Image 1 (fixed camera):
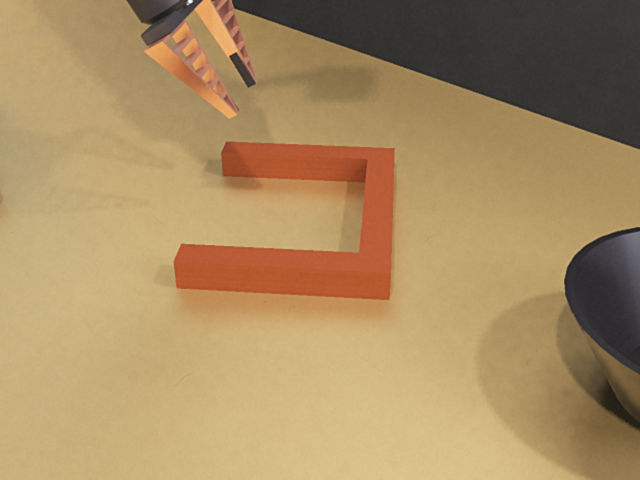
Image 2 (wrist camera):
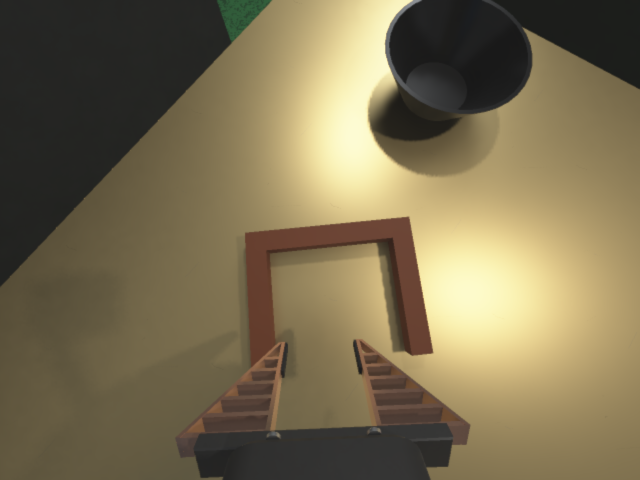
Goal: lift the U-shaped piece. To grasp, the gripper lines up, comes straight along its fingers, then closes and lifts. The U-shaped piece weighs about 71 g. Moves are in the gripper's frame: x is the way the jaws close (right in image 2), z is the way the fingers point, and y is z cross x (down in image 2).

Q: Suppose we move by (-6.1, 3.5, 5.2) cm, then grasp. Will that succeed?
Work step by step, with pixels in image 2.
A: Open fingertips: (218, 340) and (265, 338)
Their height above the table: 0.4 cm
Way in: a finger hits the U-shaped piece at (266, 354).
Answer: No

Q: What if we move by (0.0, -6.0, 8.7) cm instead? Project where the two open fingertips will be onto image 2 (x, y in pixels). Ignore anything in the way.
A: (292, 208) and (338, 206)

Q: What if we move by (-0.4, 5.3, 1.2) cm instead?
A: (288, 401) and (343, 398)

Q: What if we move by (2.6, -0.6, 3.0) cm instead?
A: (331, 305) and (387, 303)

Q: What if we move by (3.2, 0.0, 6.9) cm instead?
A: (336, 284) and (381, 283)

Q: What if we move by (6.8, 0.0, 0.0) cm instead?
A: (409, 340) and (474, 338)

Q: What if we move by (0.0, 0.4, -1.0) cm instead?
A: (286, 366) and (355, 363)

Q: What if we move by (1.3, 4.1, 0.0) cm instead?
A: (313, 401) and (373, 398)

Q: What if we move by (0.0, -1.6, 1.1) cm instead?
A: (287, 309) and (350, 307)
